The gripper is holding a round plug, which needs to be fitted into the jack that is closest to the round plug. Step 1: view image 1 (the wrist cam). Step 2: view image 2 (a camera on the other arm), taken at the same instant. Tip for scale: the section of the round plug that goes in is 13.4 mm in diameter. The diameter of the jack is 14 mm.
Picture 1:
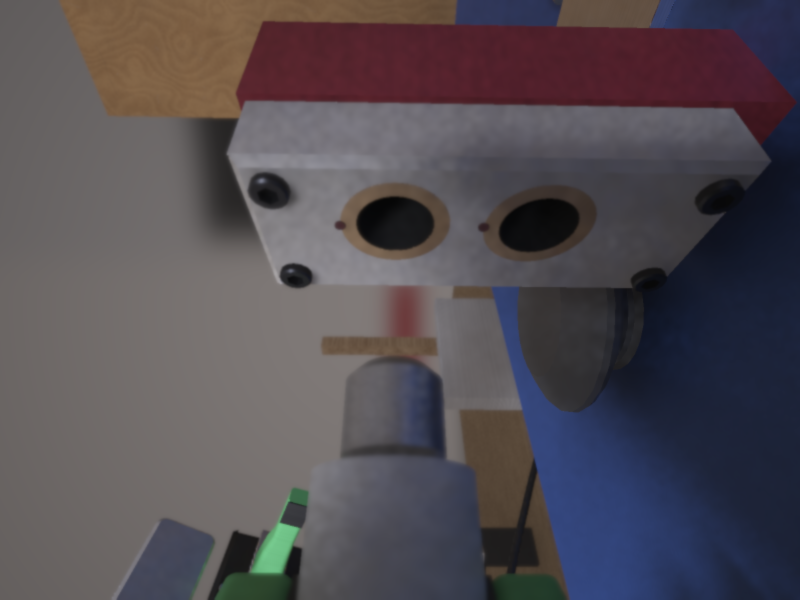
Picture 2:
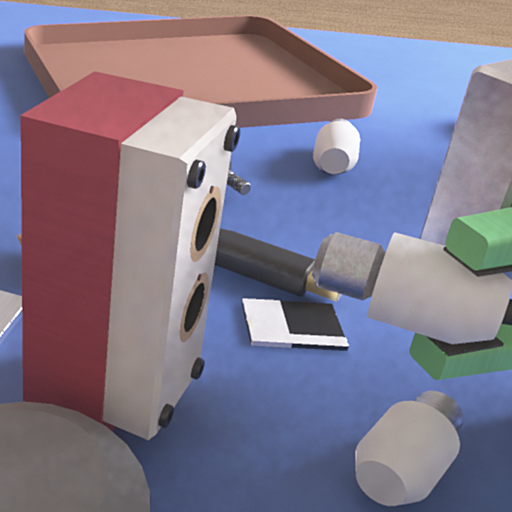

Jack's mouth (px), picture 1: (395, 225)
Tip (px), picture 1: (394, 370)
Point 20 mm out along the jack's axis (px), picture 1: (394, 322)
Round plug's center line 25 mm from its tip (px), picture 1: (392, 581)
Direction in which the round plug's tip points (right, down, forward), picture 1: [0.00, -0.84, 0.55]
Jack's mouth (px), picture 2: (205, 224)
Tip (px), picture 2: (318, 257)
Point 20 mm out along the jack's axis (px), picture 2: (285, 247)
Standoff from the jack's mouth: 28.0 mm
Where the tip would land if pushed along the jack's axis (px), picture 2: (205, 224)
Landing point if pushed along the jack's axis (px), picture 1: (396, 225)
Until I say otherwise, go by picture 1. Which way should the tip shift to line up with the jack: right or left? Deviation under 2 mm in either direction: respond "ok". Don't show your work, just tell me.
ok
